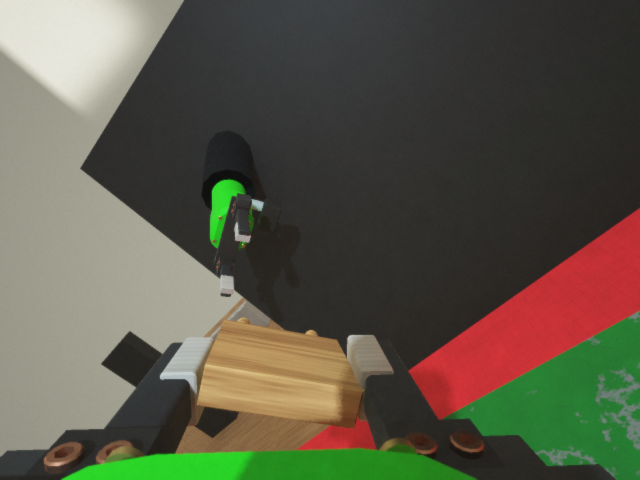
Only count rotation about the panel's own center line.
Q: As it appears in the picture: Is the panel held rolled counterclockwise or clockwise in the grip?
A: clockwise
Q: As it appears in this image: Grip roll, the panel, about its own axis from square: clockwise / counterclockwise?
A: clockwise
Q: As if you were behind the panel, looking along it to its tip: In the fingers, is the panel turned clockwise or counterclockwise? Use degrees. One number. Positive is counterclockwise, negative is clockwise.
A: -12.6
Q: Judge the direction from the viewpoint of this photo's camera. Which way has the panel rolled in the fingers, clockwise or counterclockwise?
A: clockwise
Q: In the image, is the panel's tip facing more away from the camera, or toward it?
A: away
